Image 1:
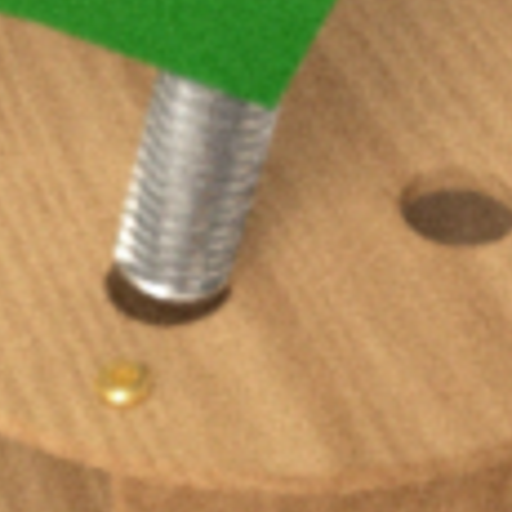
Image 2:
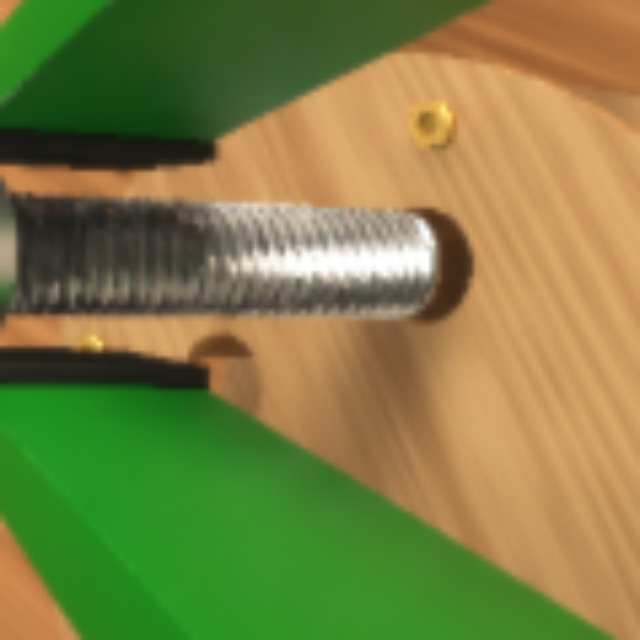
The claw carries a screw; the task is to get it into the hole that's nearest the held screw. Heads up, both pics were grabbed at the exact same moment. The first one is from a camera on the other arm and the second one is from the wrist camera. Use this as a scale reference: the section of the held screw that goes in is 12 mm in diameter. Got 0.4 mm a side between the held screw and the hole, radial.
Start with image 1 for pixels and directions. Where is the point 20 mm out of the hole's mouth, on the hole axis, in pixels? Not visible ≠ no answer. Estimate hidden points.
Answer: (162, 122)
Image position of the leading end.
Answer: (171, 261)
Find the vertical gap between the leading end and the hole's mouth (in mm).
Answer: 2.8
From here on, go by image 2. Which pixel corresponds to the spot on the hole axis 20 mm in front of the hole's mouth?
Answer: (304, 258)
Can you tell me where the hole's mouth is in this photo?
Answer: (420, 265)
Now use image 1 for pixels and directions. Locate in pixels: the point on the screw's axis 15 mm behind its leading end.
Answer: (203, 145)
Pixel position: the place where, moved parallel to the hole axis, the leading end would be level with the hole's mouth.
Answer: (172, 282)
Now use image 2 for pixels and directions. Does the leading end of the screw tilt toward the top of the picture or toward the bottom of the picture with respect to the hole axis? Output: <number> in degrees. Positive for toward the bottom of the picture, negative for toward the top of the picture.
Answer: -1.5
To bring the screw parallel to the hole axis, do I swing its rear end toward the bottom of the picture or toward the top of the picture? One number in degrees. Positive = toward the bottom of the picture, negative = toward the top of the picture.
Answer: -1.5
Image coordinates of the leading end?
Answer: (402, 264)
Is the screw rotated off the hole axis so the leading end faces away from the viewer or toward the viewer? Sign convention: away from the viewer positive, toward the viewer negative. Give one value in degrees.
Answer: -13.1
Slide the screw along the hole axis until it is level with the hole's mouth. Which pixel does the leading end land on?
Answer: (417, 265)
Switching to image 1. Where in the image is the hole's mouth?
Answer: (169, 282)
